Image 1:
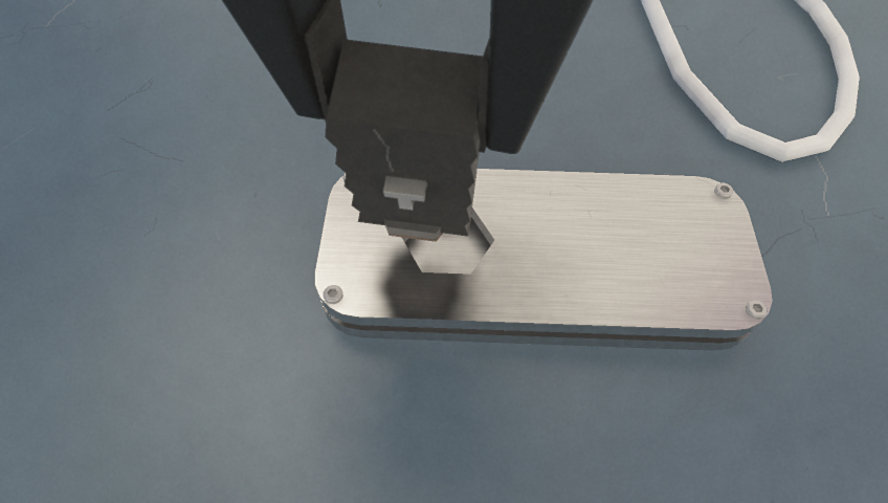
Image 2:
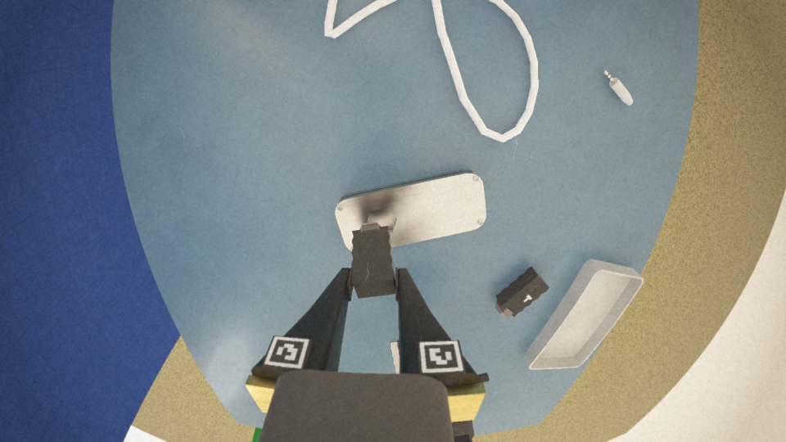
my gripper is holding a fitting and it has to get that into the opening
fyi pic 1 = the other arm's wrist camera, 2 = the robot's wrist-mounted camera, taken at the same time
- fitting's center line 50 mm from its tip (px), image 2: (374,284)
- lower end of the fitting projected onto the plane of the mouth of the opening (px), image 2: (372,222)

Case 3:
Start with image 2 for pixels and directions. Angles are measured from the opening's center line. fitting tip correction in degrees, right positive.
4.7

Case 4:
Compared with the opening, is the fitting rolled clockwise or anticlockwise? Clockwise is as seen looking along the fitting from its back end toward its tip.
clockwise

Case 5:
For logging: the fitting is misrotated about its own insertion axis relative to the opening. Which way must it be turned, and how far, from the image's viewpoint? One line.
counterclockwise 5.5 degrees
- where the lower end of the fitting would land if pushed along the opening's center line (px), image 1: (420,233)
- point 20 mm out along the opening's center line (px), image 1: (448,190)
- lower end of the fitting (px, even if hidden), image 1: (419,207)
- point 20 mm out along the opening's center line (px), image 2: (381,234)
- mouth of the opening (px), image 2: (381,222)
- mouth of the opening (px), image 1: (448,238)
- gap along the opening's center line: 11.3 mm

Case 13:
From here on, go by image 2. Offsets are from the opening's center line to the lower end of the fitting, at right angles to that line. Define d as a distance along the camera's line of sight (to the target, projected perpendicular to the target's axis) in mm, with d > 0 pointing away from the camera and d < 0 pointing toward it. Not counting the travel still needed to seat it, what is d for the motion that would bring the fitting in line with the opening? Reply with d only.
-1.0

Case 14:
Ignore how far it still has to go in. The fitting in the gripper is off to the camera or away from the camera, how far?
Away from the camera, 1.0 mm.
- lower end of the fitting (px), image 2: (371,229)
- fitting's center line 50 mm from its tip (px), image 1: (408,98)

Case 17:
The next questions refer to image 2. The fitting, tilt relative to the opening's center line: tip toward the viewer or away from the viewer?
toward

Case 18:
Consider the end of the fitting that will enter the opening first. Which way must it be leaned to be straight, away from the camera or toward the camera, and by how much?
Away from the camera, 14.9°

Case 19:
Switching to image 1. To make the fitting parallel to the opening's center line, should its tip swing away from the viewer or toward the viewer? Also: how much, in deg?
toward, 15.6°

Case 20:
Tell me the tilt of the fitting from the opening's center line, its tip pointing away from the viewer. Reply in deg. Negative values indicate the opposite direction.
15.6

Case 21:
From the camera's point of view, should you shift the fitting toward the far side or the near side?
The near side

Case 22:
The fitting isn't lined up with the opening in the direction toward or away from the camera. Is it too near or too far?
Too far
